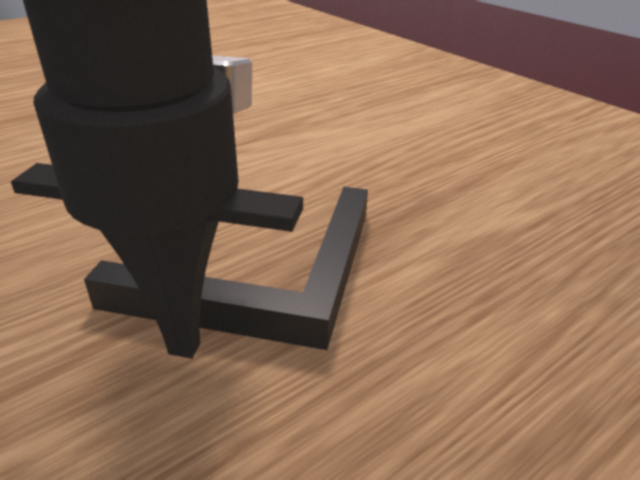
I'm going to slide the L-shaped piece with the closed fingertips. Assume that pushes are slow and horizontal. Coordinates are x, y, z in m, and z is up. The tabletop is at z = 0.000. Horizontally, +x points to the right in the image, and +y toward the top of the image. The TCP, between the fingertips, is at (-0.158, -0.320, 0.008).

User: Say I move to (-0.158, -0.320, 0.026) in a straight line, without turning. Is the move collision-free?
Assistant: Yes
